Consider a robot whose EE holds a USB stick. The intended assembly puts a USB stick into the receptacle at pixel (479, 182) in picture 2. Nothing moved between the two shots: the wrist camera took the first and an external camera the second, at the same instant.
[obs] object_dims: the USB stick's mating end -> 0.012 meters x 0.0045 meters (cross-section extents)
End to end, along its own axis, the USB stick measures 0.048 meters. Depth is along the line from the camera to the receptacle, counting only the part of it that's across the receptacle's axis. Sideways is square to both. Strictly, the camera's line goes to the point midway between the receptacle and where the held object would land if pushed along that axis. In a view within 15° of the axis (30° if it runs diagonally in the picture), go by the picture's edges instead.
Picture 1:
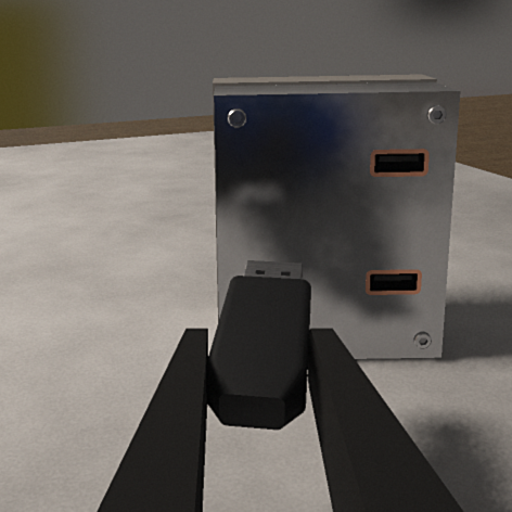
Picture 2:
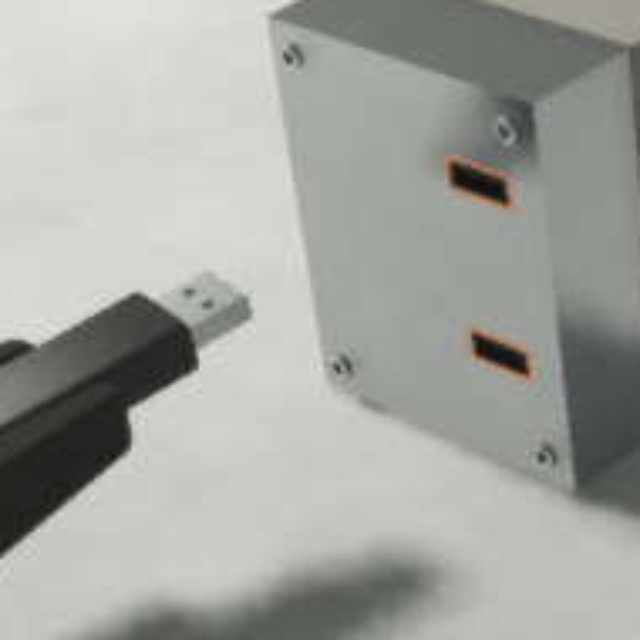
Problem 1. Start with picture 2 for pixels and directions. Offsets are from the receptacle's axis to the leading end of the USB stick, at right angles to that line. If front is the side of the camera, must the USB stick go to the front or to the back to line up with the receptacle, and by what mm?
To the front, 36.6 mm.
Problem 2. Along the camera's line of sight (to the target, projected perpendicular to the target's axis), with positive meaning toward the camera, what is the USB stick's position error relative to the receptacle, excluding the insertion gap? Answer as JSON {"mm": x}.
{"mm": -36.6}
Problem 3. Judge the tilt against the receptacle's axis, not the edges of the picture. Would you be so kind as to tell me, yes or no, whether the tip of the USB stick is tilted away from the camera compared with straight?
No
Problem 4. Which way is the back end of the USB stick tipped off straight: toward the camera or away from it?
The back end is tipped away from the camera.
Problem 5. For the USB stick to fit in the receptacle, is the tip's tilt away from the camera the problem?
No
